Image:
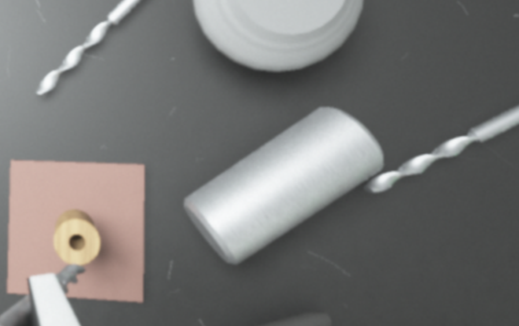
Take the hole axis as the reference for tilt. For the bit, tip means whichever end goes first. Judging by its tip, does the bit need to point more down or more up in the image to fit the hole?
up
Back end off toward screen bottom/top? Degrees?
Toward screen top, 5°
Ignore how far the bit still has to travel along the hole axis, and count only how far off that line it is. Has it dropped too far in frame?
Yes
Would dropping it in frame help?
No
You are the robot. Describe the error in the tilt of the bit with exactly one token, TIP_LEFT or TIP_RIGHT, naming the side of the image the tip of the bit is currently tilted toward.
TIP_RIGHT
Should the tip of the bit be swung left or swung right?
It should be swung left.
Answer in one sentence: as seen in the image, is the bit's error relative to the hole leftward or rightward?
Its error is leftward.
